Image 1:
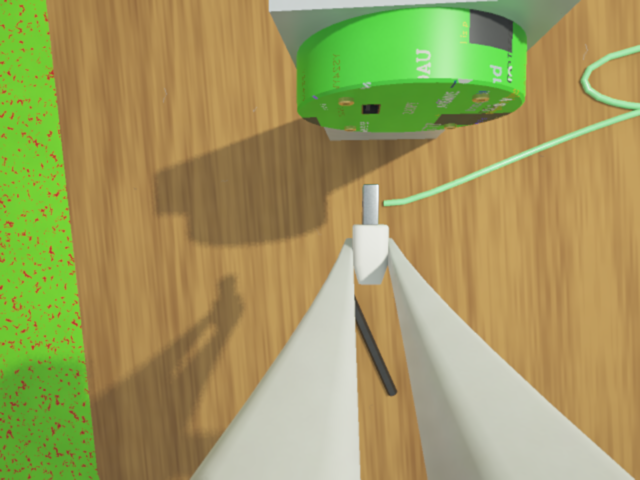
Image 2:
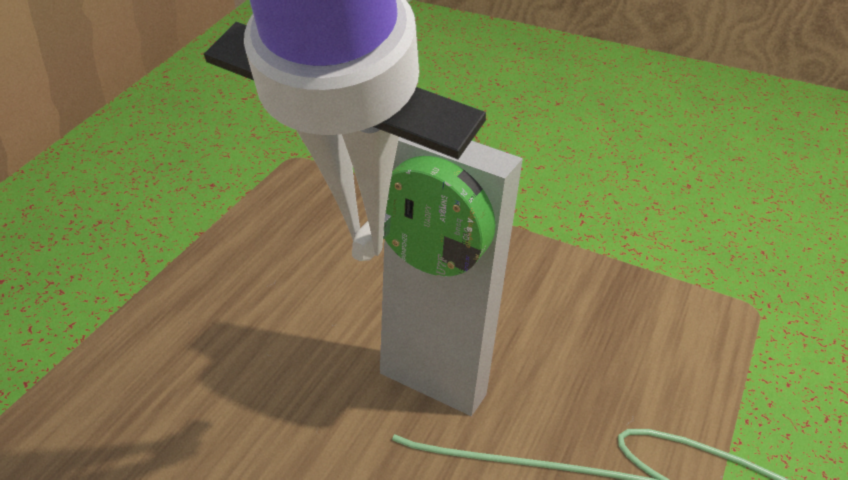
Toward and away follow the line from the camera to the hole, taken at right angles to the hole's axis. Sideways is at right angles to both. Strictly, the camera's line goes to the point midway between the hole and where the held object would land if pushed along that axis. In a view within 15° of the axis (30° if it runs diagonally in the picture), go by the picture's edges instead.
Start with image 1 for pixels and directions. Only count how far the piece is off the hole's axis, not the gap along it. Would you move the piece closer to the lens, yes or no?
No
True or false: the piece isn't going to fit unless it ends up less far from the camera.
False
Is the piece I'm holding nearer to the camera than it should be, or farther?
It's nearer than it should be.
